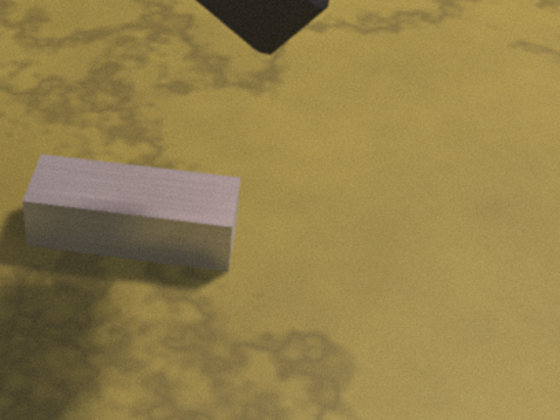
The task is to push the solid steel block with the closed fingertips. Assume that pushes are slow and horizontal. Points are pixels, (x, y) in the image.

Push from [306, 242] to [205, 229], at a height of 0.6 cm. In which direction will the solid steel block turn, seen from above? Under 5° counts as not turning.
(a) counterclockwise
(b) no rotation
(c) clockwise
b
